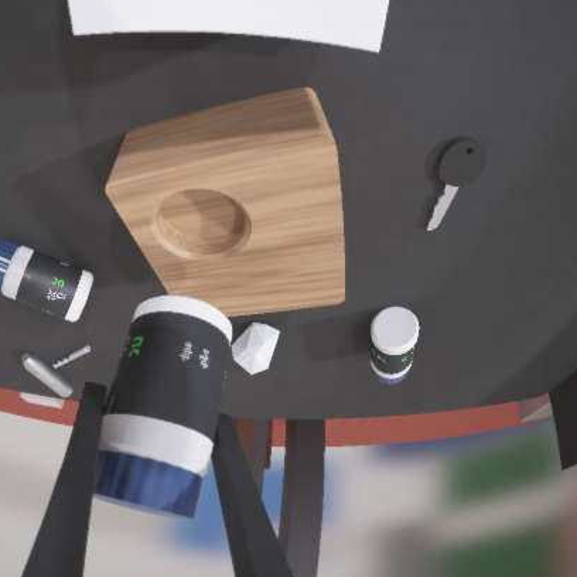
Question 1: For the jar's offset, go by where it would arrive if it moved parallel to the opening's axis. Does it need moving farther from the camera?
No.
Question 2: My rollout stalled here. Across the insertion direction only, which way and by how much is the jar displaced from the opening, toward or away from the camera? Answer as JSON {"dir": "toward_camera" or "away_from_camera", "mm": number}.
{"dir": "away_from_camera", "mm": 6.2}
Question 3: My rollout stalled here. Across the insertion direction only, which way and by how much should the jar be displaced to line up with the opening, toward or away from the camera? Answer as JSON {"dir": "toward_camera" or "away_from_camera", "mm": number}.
{"dir": "toward_camera", "mm": 6.2}
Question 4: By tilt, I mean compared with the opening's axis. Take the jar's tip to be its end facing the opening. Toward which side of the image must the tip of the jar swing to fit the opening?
Left
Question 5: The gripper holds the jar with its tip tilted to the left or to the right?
The tip is tilted to the right.
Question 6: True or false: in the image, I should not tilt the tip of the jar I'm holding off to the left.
False
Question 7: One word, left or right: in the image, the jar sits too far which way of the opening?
left
